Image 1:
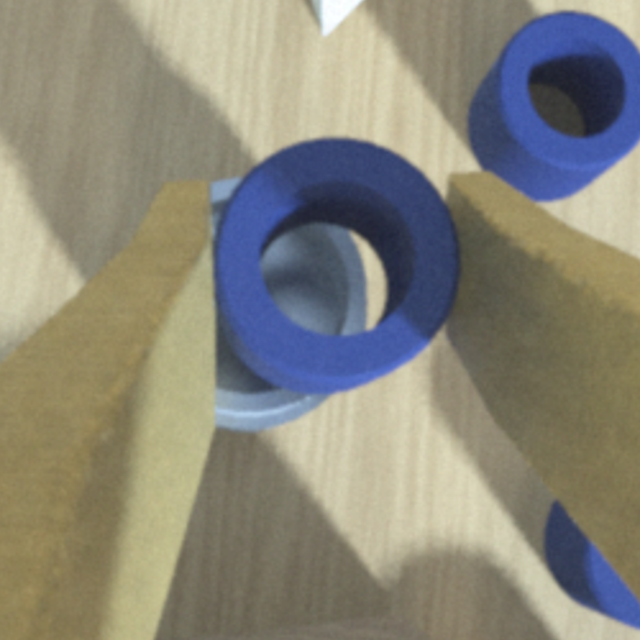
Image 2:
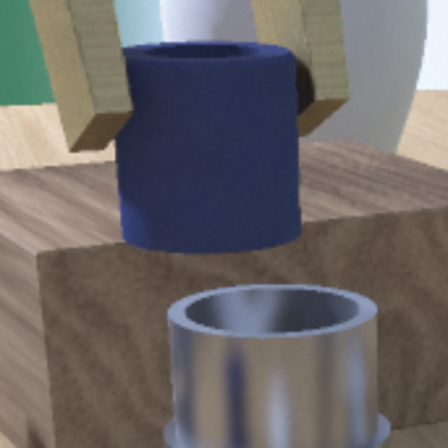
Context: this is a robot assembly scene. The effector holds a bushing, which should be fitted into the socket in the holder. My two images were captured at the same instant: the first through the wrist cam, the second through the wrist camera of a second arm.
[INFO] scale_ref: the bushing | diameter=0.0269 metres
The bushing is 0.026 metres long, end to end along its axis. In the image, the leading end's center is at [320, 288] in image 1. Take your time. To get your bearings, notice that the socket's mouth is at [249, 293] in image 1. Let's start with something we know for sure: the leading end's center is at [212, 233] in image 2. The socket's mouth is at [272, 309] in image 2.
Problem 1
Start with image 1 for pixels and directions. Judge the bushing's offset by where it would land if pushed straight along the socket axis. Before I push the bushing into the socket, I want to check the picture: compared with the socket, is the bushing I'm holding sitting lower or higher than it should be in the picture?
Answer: lower

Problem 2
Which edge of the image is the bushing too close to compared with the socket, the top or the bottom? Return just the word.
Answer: bottom
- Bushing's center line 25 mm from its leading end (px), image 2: [202, 57]
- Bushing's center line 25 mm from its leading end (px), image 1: [337, 258]
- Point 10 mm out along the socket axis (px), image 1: [250, 283]
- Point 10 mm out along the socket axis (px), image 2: [270, 244]

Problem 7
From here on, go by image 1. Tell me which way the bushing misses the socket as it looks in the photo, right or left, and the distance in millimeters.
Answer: Right, 8.8 millimeters

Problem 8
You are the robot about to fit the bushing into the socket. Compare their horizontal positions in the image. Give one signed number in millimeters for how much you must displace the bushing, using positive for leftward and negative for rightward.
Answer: +8.8 mm
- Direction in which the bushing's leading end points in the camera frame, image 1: [0.01, 0.25, 0.97]
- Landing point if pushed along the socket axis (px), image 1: [314, 300]

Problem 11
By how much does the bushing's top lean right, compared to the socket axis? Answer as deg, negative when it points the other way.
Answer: 0
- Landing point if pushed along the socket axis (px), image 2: [216, 313]

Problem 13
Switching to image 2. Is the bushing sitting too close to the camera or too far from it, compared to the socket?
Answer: Too close

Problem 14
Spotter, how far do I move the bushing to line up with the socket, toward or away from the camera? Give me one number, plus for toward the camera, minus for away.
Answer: -1.7 mm
